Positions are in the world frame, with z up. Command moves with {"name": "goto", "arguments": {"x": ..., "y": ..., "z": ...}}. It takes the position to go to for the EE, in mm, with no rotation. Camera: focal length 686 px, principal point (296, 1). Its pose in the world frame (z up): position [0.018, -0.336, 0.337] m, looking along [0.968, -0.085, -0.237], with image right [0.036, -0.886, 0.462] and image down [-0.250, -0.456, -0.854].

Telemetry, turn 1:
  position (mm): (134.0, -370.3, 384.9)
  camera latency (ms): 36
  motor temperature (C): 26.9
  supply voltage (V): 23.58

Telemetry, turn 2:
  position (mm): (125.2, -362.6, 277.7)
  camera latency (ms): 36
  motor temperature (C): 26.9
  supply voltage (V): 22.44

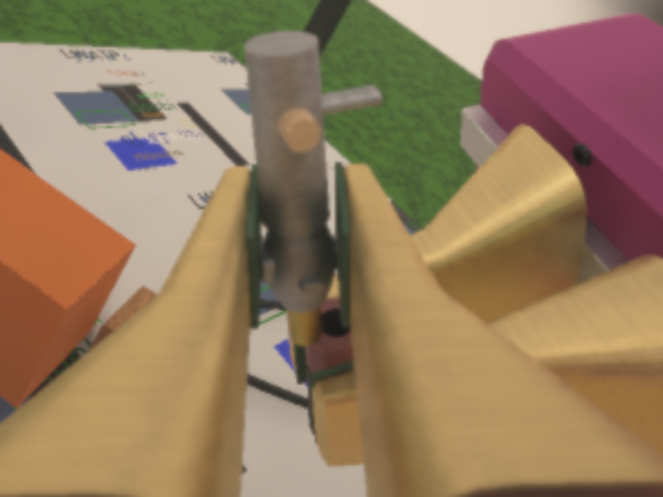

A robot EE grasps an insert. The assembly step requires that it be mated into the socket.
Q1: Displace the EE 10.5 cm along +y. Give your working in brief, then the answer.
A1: Now at (125.2, -362.6, 277.7)
Move by (0.0, 105.0, 0.0)
x: 125.2 + 0.0 = 125.2
y: -362.6 + 105.0 = -257.6
z: 277.7 + 0.0 = 277.7
Final answer: {"name": "goto", "arguments": {"x": 125.2, "y": -257.6, "z": 277.7}}
